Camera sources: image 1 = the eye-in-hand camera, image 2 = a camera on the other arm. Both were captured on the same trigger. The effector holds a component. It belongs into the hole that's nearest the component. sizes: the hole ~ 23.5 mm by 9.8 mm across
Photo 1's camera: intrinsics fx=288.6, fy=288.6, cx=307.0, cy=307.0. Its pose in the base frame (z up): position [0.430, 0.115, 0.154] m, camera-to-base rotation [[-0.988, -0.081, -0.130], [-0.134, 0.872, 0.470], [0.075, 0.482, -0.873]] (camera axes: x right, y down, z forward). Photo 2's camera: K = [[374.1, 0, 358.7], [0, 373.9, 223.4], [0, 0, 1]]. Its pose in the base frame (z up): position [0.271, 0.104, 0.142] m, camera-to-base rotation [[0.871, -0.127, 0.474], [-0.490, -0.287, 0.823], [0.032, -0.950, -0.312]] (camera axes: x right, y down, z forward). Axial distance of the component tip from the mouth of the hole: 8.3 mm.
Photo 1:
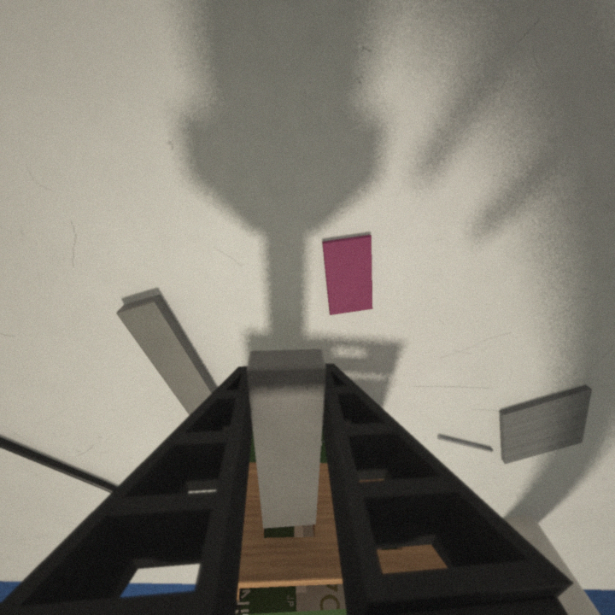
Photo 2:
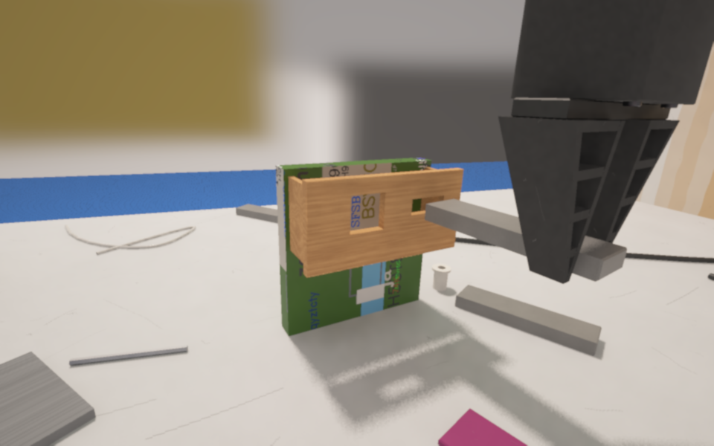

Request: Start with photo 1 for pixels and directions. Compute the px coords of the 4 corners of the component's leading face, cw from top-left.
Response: (266, 507), (312, 504), (313, 523), (265, 527)
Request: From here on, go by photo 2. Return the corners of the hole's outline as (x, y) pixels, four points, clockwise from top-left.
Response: (412, 199), (444, 195), (442, 211), (411, 215)
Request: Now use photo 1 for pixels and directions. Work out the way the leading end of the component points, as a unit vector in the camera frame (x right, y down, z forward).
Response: [-0.02, 0.88, 0.48]
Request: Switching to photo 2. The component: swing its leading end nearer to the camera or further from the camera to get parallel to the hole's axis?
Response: further
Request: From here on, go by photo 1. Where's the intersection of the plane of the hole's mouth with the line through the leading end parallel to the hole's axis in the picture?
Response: (287, 525)
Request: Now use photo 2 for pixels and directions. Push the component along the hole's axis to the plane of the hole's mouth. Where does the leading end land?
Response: (429, 205)
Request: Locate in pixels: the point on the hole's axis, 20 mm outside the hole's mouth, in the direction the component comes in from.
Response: (451, 214)
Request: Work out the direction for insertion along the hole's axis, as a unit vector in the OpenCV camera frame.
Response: [-0.49, -0.29, 0.82]
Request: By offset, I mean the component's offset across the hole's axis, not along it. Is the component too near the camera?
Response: No
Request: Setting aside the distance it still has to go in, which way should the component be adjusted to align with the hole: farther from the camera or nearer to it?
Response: Nearer
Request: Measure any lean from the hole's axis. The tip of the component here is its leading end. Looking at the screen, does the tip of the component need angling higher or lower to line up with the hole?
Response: Higher
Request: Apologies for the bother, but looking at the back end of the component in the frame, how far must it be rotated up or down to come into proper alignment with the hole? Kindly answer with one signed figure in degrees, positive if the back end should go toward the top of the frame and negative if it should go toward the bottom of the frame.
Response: -2°
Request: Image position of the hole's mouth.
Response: (428, 205)
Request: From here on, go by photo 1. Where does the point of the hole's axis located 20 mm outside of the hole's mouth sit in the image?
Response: (294, 501)
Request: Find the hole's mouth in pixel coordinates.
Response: (289, 525)
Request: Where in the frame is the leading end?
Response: (289, 515)
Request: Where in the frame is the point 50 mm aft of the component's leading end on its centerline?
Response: (288, 443)
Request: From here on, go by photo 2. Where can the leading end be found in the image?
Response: (438, 208)
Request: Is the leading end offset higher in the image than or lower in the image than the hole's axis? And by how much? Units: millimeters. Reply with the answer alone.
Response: higher, 0.4 mm
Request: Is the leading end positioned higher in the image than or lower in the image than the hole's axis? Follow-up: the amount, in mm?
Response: higher, 0.4 mm
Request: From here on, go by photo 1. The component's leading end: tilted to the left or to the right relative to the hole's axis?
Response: right
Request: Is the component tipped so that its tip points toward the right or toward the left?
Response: Its tip points toward the right.
